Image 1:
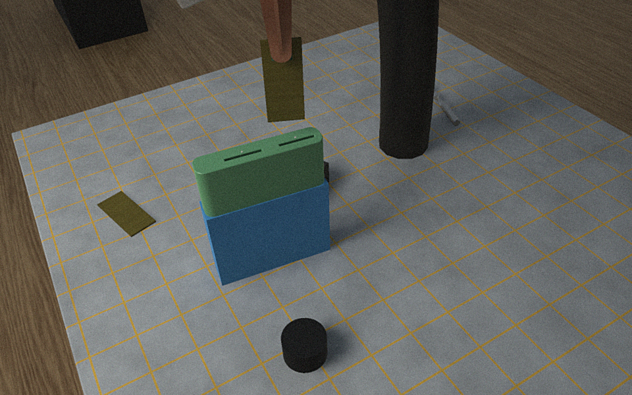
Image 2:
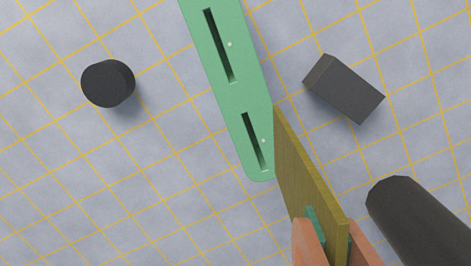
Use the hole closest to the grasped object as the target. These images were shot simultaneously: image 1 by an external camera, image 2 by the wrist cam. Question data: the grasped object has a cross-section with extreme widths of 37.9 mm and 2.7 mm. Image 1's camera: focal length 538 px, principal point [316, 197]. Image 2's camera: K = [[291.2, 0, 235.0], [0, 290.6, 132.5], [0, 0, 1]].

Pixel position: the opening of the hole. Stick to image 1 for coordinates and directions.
[297, 140]

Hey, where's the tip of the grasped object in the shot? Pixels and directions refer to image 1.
[286, 120]

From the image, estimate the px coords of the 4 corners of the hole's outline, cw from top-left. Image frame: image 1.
[278, 144], [313, 134], [315, 136], [279, 146]

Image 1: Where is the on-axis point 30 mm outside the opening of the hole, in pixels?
[295, 115]

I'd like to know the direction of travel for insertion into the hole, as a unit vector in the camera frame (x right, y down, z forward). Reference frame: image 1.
[0.03, 0.73, 0.68]

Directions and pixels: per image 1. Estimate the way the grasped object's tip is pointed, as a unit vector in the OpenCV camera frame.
[0.02, 0.75, 0.66]

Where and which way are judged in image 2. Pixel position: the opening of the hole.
[254, 143]

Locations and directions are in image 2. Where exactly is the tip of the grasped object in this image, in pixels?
[276, 140]

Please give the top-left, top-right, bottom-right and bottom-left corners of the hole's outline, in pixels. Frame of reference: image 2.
[241, 114], [247, 112], [267, 169], [262, 171]

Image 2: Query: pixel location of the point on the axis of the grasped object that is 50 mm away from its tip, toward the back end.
[300, 196]

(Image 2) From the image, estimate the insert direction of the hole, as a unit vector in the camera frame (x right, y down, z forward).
[-0.02, -0.36, 0.93]

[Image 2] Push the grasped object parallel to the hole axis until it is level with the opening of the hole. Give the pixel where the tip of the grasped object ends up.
[271, 127]

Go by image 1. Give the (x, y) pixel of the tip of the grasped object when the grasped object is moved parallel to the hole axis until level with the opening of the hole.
[287, 135]

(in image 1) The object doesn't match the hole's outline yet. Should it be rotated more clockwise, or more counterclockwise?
It should be rotated more counterclockwise.

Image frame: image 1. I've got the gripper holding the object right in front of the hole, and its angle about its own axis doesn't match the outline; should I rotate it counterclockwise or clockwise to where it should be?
Rotate it 15° counterclockwise.

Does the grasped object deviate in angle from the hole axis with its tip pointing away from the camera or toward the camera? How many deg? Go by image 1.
Toward, 1 degree

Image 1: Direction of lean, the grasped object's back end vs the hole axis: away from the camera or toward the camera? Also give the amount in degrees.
Away, 1 degree

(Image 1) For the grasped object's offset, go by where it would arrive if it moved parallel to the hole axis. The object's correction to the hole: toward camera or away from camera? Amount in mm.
Toward camera, 10 mm.

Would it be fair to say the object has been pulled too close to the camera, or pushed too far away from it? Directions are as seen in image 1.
pushed

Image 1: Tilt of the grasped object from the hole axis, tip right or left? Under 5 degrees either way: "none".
none

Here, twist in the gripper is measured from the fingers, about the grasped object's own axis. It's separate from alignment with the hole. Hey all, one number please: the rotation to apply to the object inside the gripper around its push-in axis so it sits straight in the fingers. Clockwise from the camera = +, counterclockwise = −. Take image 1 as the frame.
4°

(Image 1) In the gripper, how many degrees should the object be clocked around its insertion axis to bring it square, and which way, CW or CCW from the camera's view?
4° CW
